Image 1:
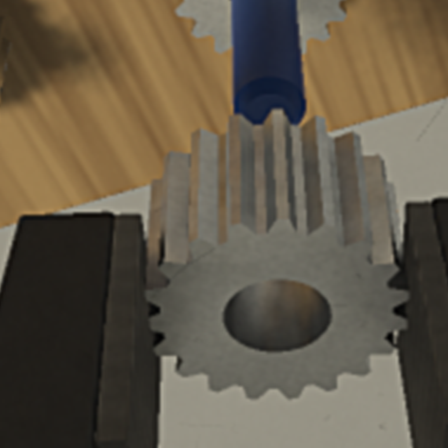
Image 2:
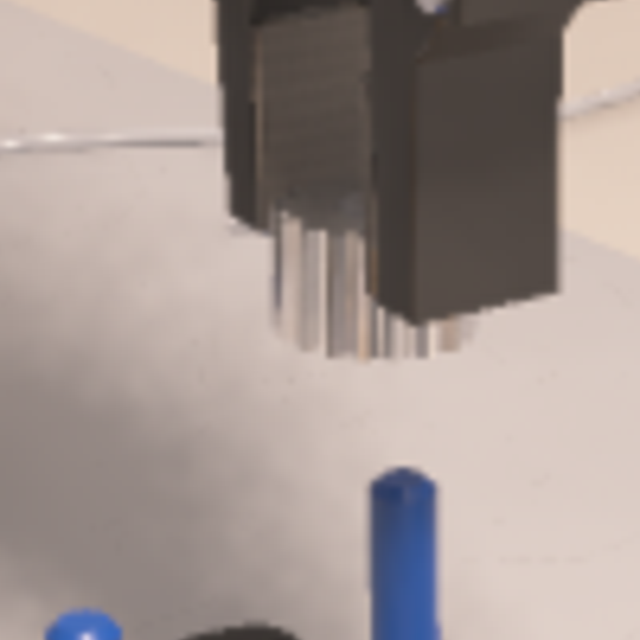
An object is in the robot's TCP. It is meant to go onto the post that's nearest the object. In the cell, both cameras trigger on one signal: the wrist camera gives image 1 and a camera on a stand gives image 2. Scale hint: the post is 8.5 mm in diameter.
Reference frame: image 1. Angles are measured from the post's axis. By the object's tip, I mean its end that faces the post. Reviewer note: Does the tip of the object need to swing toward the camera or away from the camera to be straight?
The tip needs to swing 2° away from the camera.

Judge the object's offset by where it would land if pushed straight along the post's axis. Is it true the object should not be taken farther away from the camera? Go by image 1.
No
